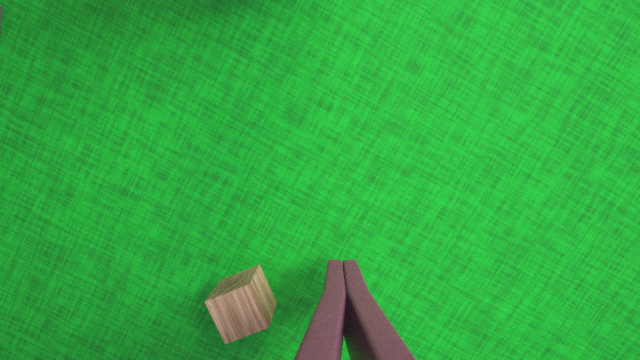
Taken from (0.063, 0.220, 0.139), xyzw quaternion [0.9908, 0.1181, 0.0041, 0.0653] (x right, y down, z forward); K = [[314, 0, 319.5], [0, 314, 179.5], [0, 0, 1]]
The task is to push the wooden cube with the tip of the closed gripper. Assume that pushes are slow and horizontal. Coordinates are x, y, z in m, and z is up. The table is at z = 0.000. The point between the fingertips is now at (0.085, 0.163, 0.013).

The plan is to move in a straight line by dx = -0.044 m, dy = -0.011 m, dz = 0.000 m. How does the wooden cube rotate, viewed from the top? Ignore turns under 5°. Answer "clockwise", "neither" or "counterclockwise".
counterclockwise

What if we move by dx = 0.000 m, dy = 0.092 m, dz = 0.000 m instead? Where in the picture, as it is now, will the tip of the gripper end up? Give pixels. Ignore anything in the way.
(399, 61)
